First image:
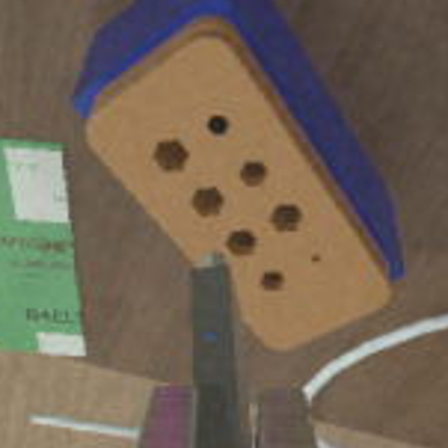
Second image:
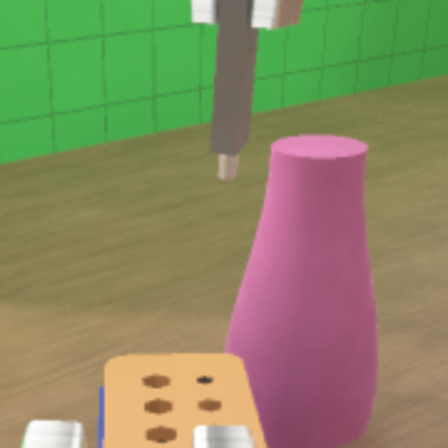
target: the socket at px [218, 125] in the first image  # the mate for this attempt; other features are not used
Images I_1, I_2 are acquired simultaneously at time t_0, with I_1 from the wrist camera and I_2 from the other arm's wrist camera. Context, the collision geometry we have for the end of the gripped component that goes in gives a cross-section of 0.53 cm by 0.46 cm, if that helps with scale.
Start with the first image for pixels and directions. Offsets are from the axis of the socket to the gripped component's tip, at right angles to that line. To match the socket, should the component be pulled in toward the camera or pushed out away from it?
Pushed out
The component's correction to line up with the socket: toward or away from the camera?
Away
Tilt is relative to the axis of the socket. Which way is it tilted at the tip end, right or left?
left
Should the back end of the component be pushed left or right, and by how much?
Left, 6°
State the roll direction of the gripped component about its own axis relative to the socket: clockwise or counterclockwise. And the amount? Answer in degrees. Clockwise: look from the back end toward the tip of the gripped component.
Unclear from this view: somewhere between 28° clockwise and 8° counterclockwise. A closer look or another angle would help.
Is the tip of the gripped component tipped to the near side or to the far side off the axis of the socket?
Near side
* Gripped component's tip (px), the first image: [214, 260]
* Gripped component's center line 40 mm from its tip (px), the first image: [224, 421]
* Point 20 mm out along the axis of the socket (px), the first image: [214, 166]
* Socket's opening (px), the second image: [205, 380]
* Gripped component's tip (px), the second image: [227, 177]
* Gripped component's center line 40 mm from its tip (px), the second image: [238, 26]
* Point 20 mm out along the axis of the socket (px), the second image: [206, 322]
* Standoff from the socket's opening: 64 mm
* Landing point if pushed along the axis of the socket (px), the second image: [219, 375]
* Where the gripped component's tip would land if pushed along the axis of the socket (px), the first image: [227, 105]
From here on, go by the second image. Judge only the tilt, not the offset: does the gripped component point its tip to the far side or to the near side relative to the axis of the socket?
Far side
